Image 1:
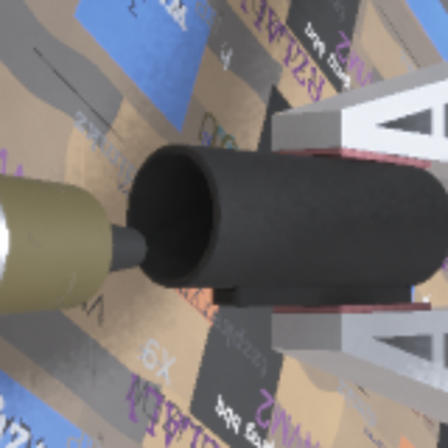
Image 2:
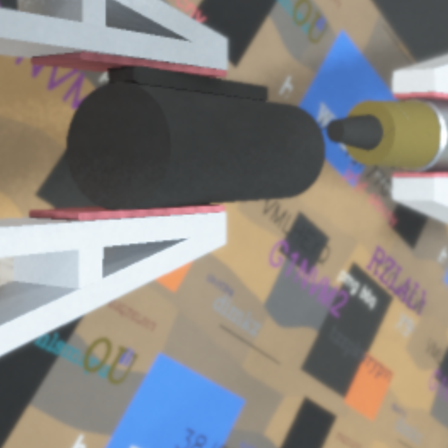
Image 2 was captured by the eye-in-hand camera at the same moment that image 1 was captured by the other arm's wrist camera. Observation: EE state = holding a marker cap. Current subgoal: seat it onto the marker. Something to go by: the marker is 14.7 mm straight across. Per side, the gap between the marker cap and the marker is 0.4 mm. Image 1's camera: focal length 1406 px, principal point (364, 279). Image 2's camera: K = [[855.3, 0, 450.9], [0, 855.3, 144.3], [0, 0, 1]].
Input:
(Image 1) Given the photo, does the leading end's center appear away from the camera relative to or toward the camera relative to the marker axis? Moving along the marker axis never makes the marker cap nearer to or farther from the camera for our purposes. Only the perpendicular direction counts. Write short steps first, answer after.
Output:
Image 1: leading end at (170, 216), marker at (131, 248)
Image 2: leading end at (283, 151), marker at (335, 130)
Let g be the gap along the axis, d the offset away from image 1's camera, and s the offset downward in image 1
s ≈ -4.0 mm
In image 1 it looks 4.5 mm out along the axis: 0.64 g - 0.76 d - 0.01 s = 4.5
In image 2 it looks 9.1 mm out along the axis: 0.63 g + 0.78 d + 0.09 s = 9.1
Solving: g = 10.9 mm, d = 3.3 mm
Final answer: Away
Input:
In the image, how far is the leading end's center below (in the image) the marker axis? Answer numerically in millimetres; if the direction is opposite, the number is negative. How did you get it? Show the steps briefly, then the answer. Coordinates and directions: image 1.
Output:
Leading end at (170, 216), marker at (131, 248)
Gap along the axis ≈ 10.9 mm
Pushed straight on, it lands at (109, 212)
Its miss has a component of 35.2 px up in the image
Scale that way ≈ 8.86 px/mm
Offset = 35.2 / 8.86 = 4.0 mm
Final answer: -4.0
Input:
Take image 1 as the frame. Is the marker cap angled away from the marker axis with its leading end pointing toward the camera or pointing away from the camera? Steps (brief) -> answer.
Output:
Leading end at (170, 216)
30 mm back along its center line: (340, 223)
If it were straight, that would be at (306, 224)
The difference has a component of 36.6 px toward the camera
At about 6.15 px/mm, that's 36.6 / 6.15 = 6.0 mm
Its tail end leans asin(6.0 / 30) = 12° that way, so its leading end points away from the camera
Final answer: Away
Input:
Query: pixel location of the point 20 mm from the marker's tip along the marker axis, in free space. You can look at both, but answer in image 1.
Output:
(235, 251)
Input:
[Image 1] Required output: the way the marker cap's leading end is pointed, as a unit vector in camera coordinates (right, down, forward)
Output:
[-0.67, 0.00, -0.74]
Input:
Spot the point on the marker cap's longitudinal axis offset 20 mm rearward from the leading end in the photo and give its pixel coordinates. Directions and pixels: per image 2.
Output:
(220, 149)
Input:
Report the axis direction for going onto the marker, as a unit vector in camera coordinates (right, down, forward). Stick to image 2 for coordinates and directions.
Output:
[0.51, 0.02, 0.86]
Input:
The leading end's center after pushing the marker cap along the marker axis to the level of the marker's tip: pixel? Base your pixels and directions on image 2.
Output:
(322, 152)
